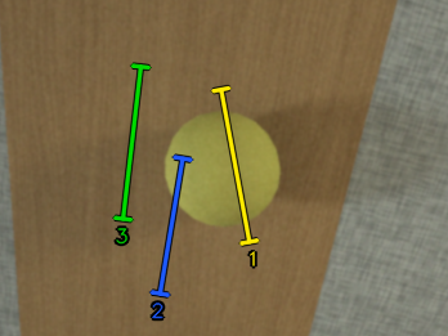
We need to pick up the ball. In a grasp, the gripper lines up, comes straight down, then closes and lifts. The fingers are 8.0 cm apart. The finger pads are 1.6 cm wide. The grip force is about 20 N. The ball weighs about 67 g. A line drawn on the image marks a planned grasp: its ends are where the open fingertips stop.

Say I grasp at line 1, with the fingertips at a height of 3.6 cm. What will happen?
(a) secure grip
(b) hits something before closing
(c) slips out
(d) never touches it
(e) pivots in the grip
a
